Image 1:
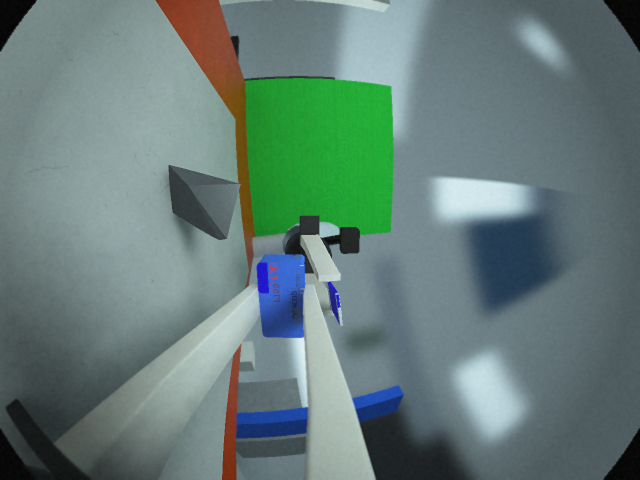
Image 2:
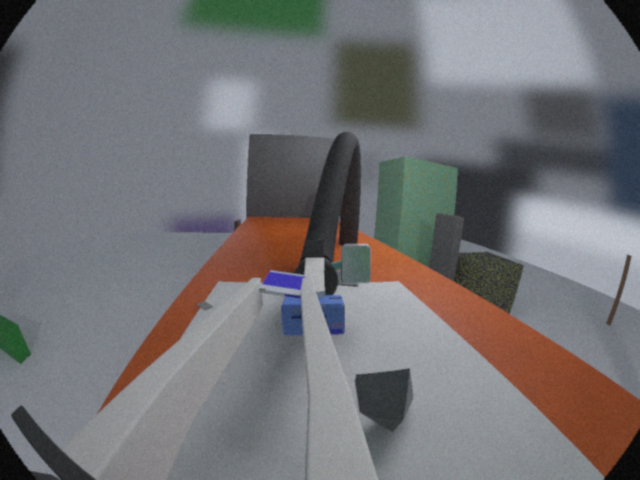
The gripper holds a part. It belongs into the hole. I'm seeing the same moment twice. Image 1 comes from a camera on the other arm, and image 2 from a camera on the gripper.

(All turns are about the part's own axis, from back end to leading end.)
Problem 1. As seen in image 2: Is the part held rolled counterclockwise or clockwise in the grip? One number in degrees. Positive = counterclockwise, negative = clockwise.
-9

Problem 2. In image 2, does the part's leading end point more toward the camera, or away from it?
away
